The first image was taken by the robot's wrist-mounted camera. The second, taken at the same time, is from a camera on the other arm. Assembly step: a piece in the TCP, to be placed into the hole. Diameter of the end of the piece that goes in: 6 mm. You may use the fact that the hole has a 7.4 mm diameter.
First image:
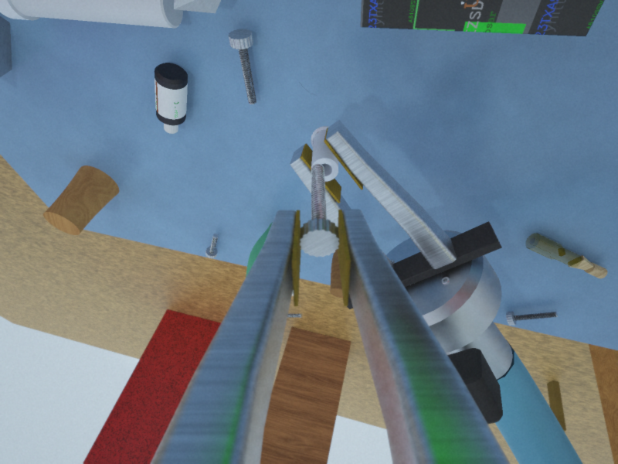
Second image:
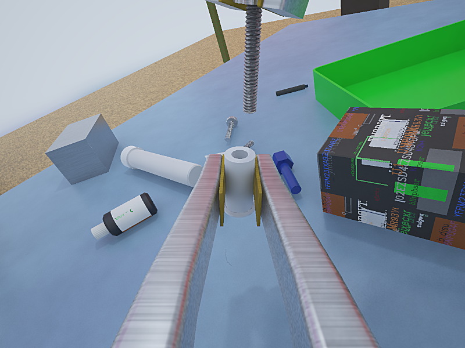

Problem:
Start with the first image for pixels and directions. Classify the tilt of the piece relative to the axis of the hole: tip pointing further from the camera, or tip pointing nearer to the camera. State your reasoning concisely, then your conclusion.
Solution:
Tip at (317, 168)
30 mm back along its center line: (318, 214)
If it were straight, that would be at (315, 211)
The difference has a component of 2.7 px further from the camera
At about 2.0 px/mm, that's 2.7 / 2.0 = 1.4 mm
Its tail end leans asin(1.4 / 30) = 3° that way, so its tip points nearer to the camera
=> Nearer

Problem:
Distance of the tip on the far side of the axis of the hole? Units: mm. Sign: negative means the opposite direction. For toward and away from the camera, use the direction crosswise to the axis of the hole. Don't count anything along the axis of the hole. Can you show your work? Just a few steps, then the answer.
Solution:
The first image: tip at (317, 168), hole at (324, 170)
The second image: tip at (249, 110), hole at (239, 154)
Let g be the gap along the axis, d the offset away from the first image's camera, and s the offset to the right in the first image
s ≈ -3.3 mm
In the first image it looks -0.5 mm out along the axis: 0.54 g + 0.84 d + 0.01 s = -0.5
In the second image it looks 18.7 mm out along the axis: 0.85 g - 0.42 d - 0.33 s = 18.7
Solving: g = 15.5 mm, d = -10.5 mm
=> -10.5

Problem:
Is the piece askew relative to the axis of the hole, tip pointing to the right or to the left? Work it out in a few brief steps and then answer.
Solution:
Tip at (317, 168)
30 mm back along its center line: (318, 214)
If it were straight, that would be at (315, 211)
The difference has a component of 3.5 px to the right
At about 2.59 px/mm, that's 3.5 / 2.59 = 1.4 mm
Its tail end leans asin(1.4 / 30) = 3° that way, so its tip points to the left
=> Left
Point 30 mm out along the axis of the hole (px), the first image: (323, 207)
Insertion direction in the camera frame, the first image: [0.04, -0.69, 0.73]
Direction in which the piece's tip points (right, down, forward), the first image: [0.00, -0.72, 0.69]
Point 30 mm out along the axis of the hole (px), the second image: (240, 85)
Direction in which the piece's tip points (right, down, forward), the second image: [-0.01, 0.76, 0.65]
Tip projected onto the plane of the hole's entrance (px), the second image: (248, 142)
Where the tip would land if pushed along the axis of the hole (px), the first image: (318, 150)

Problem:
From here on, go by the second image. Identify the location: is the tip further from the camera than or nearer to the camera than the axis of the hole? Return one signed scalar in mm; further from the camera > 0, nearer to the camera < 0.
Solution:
10.4

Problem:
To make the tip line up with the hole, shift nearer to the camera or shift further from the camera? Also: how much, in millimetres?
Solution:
10.4 mm nearer
